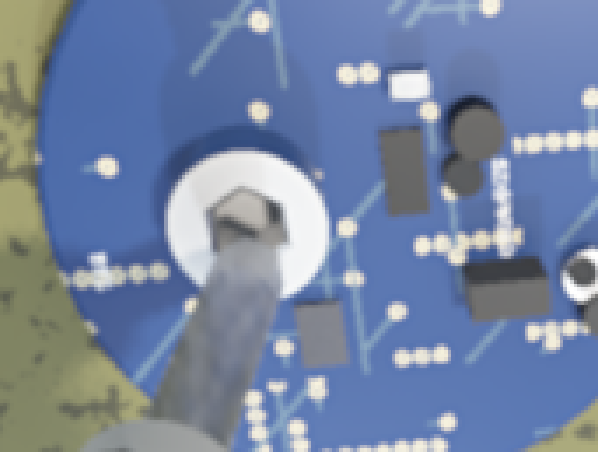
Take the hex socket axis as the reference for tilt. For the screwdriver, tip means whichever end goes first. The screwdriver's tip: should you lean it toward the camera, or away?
away
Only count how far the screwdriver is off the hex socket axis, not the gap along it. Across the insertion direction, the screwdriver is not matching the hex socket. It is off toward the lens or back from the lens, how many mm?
Back from the lens, 4.5 mm.
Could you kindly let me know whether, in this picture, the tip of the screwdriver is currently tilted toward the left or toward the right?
The tip is tilted toward the right.
